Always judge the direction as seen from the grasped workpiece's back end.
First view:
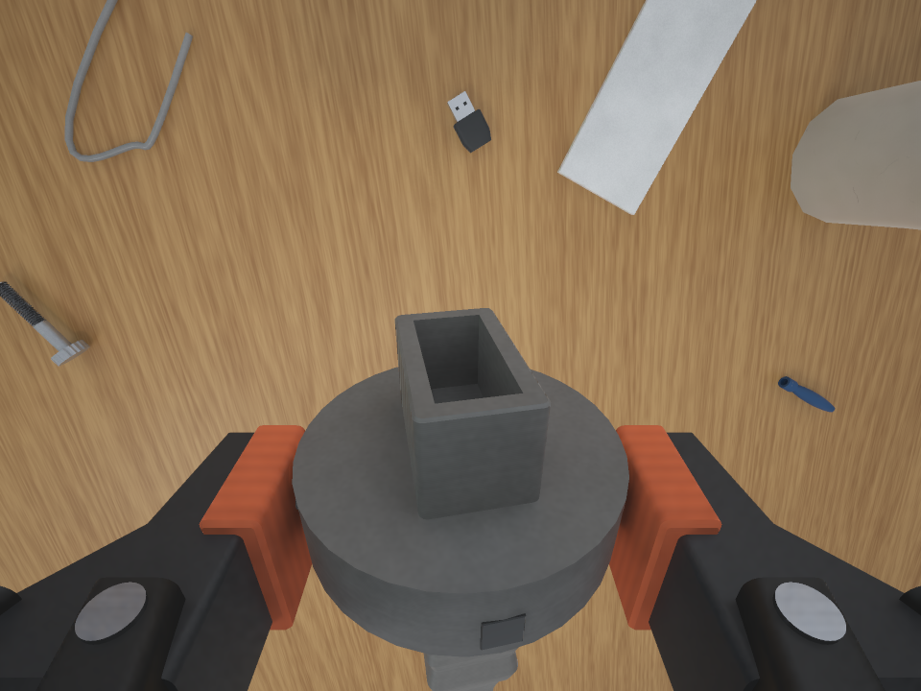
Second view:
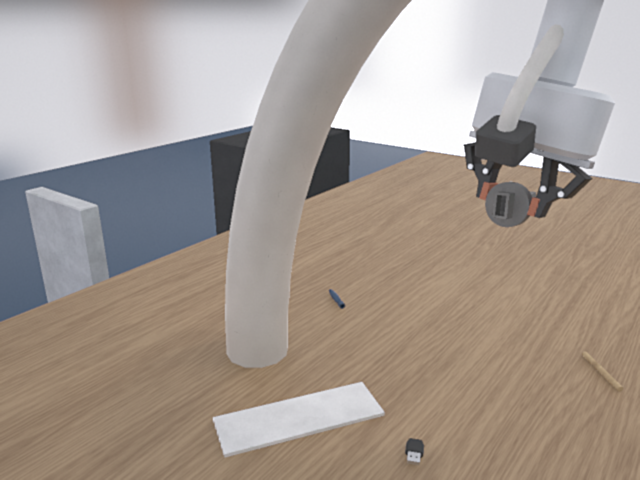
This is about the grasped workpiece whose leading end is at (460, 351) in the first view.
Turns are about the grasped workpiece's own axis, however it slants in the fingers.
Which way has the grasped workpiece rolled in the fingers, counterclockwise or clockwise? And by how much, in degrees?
11° clockwise
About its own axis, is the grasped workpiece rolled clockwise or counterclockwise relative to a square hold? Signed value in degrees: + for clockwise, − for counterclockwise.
11
